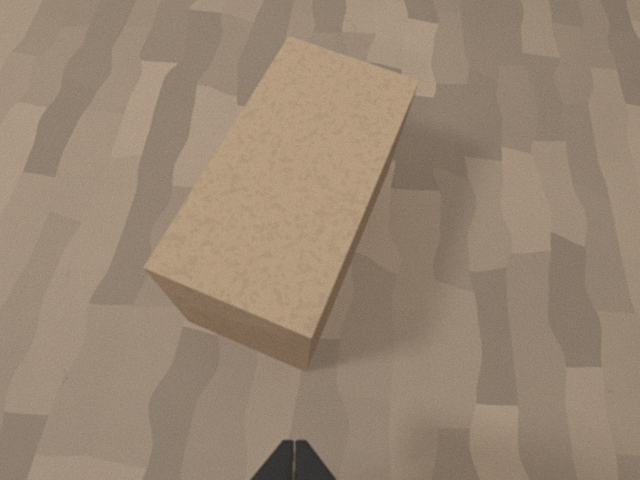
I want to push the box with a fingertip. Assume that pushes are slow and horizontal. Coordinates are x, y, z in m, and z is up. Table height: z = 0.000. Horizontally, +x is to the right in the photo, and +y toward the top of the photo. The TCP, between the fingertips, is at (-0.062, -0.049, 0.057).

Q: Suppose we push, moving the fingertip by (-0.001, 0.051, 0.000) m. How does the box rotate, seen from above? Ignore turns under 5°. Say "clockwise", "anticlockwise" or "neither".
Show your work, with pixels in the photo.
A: The push goes from (294, 461) to (296, 280).
In the photo, it goes mostly up.
The center of mass is at (297, 207). Projected to the push's height, it's at (298, 172).
The push's line passes through the center of mass.
Pushing up, through the center of mass, slides it with almost no turn.
Answer: neither
